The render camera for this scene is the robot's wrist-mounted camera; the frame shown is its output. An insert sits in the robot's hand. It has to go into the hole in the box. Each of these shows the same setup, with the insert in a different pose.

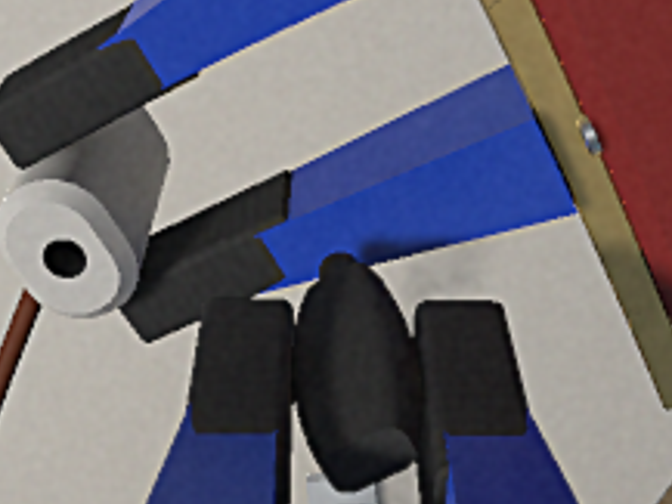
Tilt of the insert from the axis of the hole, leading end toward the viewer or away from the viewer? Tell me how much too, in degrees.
away, 5 degrees
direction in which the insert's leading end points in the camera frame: [-0.08, -0.45, 0.89]

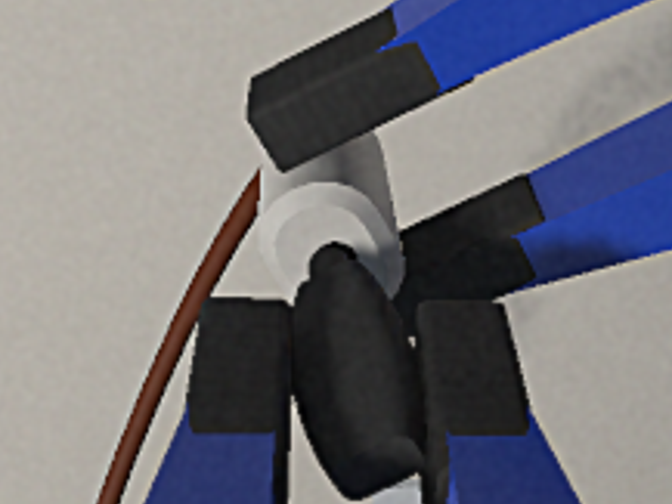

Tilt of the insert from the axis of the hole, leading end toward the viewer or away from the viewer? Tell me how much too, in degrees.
away, 1 degree

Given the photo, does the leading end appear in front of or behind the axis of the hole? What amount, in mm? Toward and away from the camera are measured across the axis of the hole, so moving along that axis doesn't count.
in front, 0.7 mm
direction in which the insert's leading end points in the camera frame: [-0.14, -0.49, 0.86]

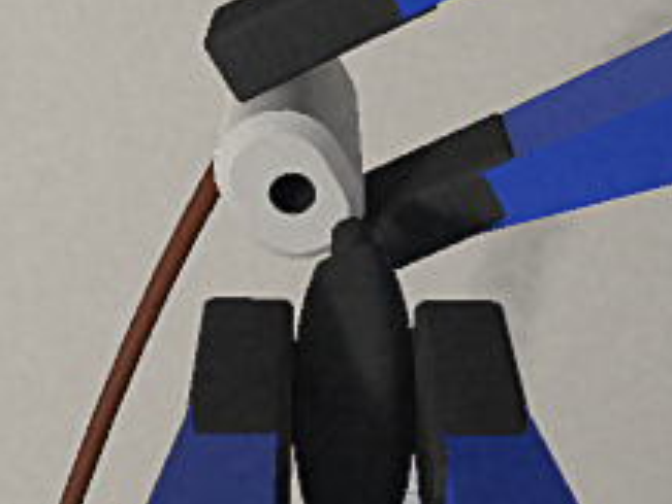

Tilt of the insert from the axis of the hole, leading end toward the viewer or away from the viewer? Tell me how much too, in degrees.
toward, 15 degrees

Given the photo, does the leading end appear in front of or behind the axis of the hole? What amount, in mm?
behind, 3.4 mm
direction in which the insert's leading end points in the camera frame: [-0.01, -0.73, 0.69]

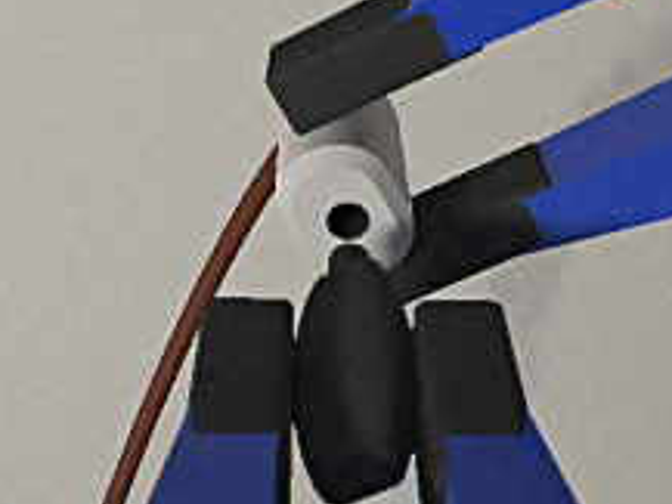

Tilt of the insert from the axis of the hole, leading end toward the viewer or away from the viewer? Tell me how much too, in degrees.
0 degrees

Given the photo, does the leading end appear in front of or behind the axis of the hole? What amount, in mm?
0.0 mm
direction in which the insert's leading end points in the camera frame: [-0.03, -0.53, 0.85]

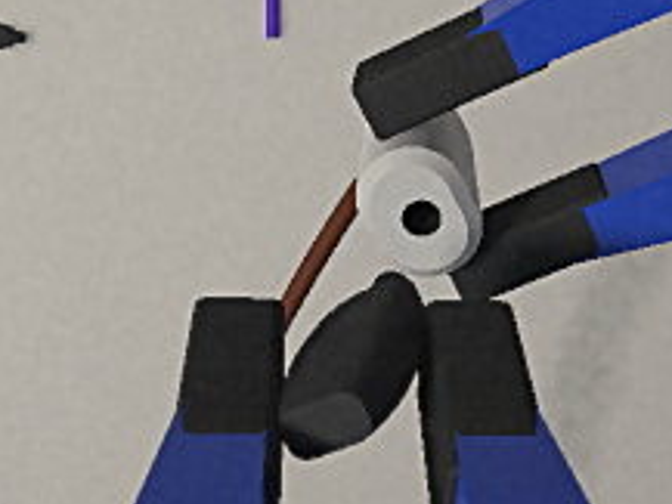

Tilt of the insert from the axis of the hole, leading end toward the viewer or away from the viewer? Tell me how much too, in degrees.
away, 8 degrees
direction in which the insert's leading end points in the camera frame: [0.18, -0.31, 0.93]

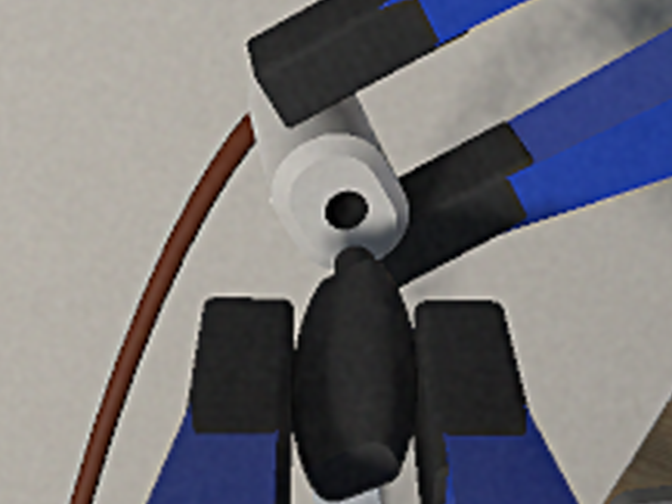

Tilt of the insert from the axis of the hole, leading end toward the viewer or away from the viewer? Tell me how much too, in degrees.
away, 5 degrees

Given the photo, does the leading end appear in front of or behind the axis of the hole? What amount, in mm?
behind, 1.5 mm
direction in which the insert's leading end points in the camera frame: [0.00, -0.50, 0.86]

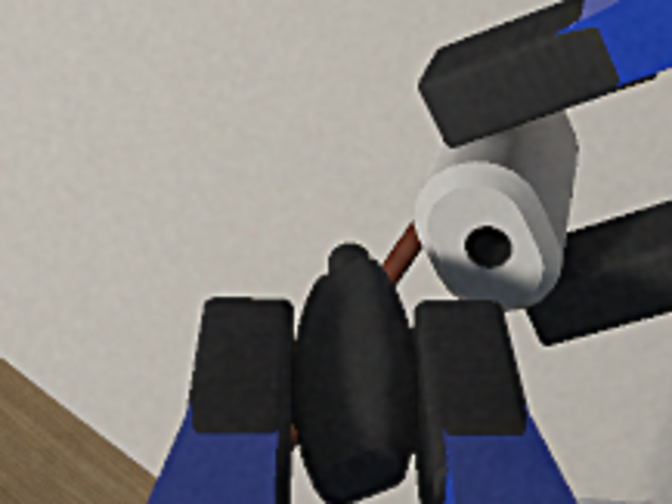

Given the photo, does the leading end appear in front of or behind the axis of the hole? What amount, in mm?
behind, 8.3 mm
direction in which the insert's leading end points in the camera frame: [-0.03, -0.53, 0.85]

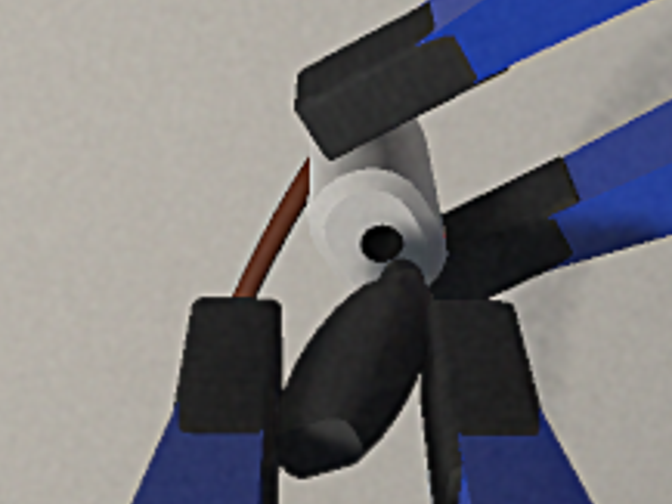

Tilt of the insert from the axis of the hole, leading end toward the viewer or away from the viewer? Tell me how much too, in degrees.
away, 9 degrees

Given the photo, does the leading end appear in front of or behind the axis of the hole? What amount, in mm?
in front, 1.0 mm
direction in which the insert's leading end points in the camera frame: [0.23, -0.40, 0.88]
